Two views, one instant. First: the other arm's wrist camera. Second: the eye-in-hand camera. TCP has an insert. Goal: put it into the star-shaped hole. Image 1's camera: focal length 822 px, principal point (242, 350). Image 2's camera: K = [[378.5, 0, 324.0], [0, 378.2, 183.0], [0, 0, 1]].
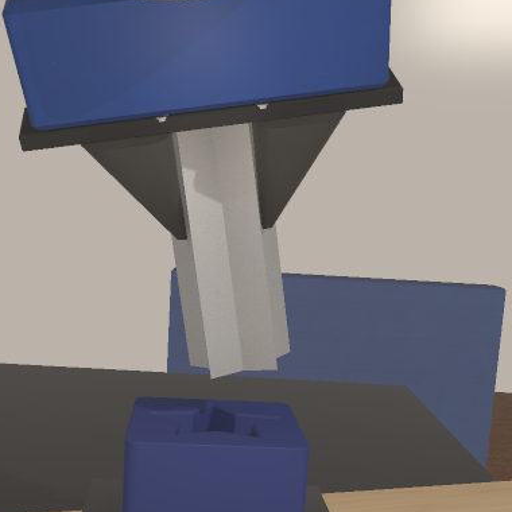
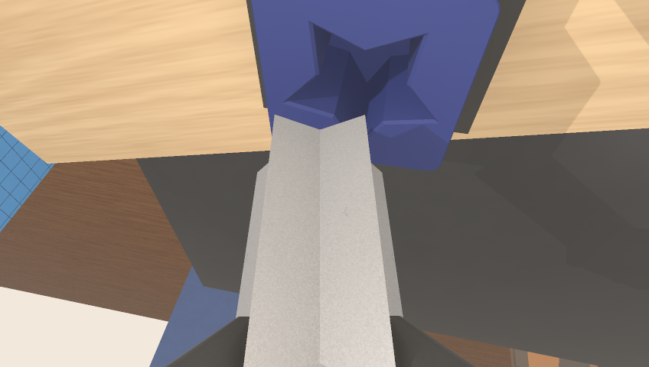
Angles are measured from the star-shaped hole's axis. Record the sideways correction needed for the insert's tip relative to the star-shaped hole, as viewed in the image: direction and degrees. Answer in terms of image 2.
Right, 10.1°
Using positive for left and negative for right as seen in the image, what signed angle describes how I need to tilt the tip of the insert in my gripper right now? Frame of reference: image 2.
-10.1°
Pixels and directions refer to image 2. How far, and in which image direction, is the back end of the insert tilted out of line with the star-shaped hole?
10.1° to the right
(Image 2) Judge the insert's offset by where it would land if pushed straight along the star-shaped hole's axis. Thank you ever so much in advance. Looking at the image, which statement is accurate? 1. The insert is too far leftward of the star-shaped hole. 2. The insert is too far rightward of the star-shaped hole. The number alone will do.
1
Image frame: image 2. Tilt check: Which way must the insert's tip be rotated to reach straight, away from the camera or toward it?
The tip must be rotated 5.0° toward the camera.
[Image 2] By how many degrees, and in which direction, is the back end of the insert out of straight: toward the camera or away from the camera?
5.0°, toward the camera
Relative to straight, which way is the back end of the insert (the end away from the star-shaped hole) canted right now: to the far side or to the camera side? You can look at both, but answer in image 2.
Camera side
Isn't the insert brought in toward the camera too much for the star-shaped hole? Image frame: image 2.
No
